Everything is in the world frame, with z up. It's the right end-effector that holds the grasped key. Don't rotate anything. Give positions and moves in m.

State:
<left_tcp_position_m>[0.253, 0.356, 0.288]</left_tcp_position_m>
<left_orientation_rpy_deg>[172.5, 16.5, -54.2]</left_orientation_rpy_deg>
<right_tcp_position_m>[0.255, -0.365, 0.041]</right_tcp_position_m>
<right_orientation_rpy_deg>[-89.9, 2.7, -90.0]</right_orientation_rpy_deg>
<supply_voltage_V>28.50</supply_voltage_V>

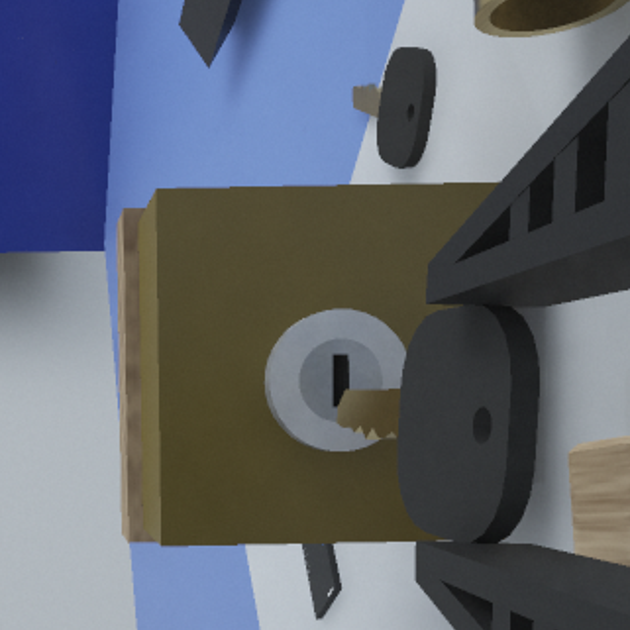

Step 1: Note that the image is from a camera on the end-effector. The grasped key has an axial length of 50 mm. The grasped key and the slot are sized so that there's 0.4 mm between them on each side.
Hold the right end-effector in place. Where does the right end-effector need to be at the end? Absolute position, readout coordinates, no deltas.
[0.255, -0.365, 0.041]

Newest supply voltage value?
28.50 V
